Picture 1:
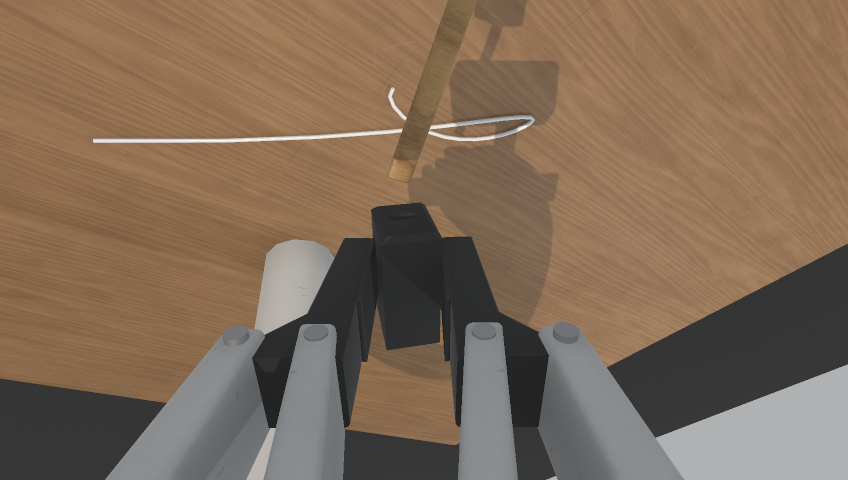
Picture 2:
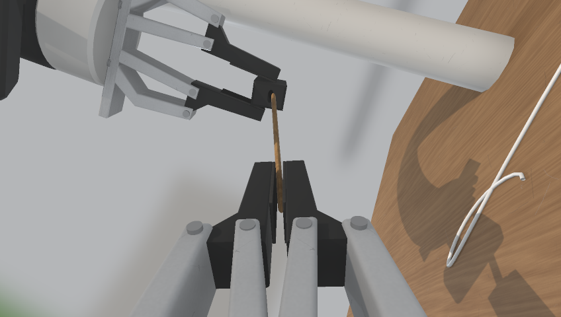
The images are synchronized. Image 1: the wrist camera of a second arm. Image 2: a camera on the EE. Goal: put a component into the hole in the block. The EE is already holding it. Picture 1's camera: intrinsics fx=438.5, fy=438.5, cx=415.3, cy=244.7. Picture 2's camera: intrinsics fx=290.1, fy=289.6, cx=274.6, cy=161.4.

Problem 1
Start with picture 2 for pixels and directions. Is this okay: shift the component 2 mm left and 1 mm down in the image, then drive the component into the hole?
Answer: Not yet. Swing the component's tail end 3° left and 24° up in the image, pivoting on its tip. Twist it 13° clockwise, as seen from its tail end. Then make that move, and guide it straight in.
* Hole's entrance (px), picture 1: (403, 216)
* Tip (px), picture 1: (397, 180)
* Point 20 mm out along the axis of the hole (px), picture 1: (401, 145)
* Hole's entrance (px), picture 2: (270, 96)
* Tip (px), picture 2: (273, 97)
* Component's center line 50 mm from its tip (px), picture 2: (277, 154)
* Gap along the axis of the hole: 10 mm
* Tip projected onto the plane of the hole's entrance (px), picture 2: (273, 95)
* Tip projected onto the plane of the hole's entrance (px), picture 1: (398, 213)
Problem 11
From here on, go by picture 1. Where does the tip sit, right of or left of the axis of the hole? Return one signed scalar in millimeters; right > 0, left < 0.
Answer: -1
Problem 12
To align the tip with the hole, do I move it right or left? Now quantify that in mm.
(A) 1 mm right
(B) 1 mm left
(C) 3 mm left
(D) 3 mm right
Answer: A
